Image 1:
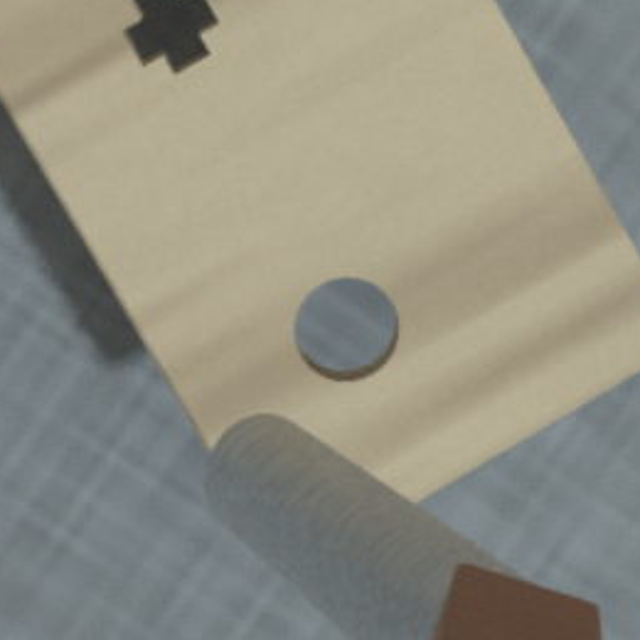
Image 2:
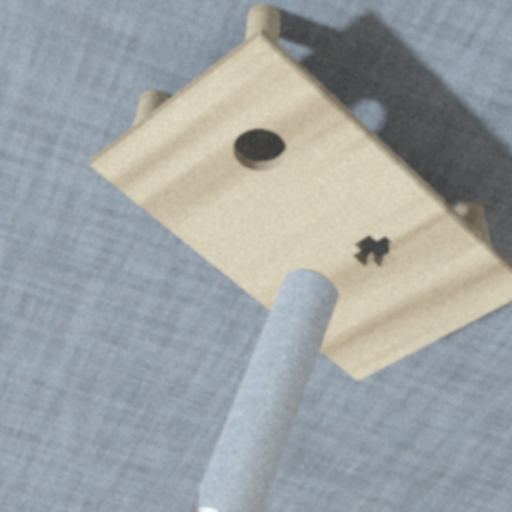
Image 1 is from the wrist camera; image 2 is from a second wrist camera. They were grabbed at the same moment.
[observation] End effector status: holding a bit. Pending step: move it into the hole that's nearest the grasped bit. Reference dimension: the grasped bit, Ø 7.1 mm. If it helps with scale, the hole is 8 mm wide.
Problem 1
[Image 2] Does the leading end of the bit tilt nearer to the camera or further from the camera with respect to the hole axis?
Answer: Nearer
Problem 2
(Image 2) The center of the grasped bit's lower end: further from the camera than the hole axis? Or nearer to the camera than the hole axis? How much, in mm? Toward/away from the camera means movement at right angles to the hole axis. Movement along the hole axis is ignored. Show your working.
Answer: Image 2: leading end at (313,283), hole at (259,150)
Image 1: leading end at (255,471), hole at (346,329)
Let g be the gap along the axis, d the offset away from image 2's camera, and s the offset to the right in image 2
s ≈ 7.7 mm
In image 2 it looks 16.1 mm out along the axis: 0.62 g + 0.78 d - 0.03 s = 16.1
In image 1 it looks 6.7 mm out along the axis: 0.35 g - 0.84 d - 0.41 s = 6.7
Solving: g = 27.0 mm, d = -0.5 mm
Answer: Nearer, 0.5 mm
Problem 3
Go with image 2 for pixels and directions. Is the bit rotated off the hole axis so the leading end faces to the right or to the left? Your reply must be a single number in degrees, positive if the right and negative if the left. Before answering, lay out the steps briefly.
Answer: Leading end at (313,283)
20 mm back along its center line: (258,426)
If it were straight, that would be at (313,417)
The difference has a component of 54.3 px to the left
At about 9.12 px/mm, that's 54.3 / 9.12 = 6.0 mm
Its back end leans asin(6.0 / 20) = 17° that way, so its leading end points to the right
Answer: 17
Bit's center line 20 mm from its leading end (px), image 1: (402,585)
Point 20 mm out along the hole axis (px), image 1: (371,442)
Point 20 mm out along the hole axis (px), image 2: (253,244)
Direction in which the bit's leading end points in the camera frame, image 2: [0.38, -0.68, 0.63]
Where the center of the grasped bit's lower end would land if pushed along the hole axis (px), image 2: (312,149)
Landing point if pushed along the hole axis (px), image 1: (245,313)
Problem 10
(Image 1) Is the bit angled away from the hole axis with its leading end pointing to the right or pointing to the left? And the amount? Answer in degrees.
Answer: Left, 21°
